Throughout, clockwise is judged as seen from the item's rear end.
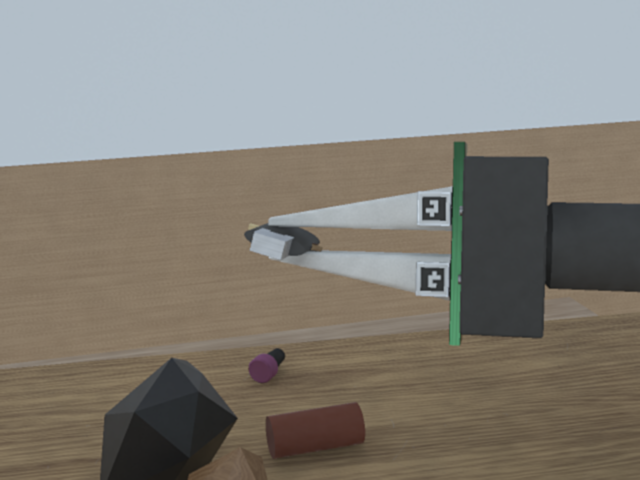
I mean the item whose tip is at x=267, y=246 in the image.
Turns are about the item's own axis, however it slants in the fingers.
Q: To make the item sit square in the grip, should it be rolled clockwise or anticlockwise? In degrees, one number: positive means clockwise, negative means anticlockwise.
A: 15
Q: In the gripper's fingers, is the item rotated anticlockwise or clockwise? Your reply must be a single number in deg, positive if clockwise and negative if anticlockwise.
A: -15
